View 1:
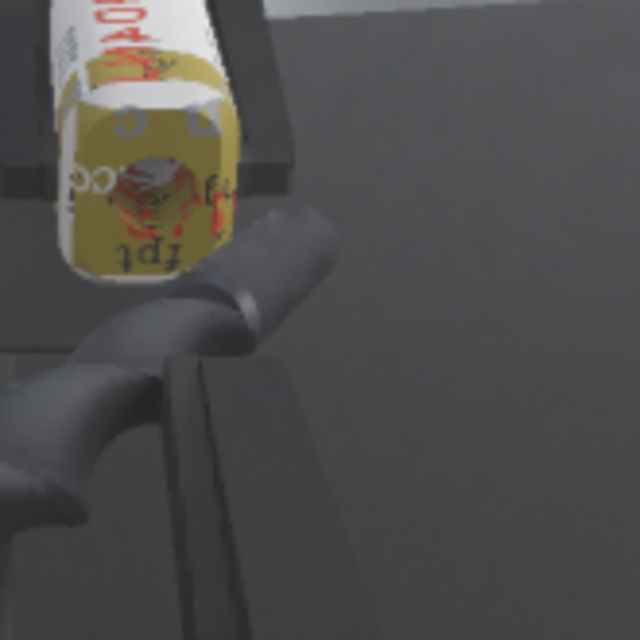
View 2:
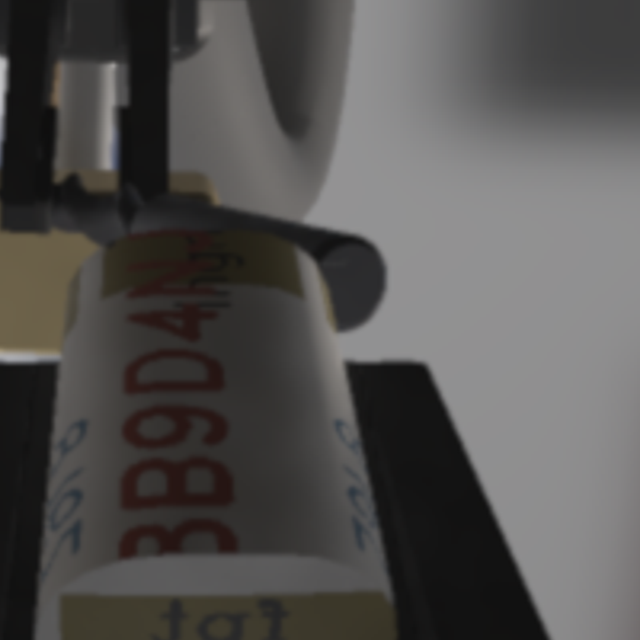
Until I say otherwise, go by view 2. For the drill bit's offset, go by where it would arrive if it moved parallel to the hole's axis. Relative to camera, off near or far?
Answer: Far
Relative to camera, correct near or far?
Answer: Near
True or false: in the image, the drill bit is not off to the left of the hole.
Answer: True
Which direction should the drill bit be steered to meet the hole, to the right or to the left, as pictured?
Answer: It should be steered to the left.
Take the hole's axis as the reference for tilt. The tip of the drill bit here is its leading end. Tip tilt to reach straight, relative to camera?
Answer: 20° away from the camera.
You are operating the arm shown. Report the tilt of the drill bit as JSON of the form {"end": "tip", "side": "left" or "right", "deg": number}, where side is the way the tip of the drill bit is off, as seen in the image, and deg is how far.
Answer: {"end": "tip", "side": "right", "deg": 25}
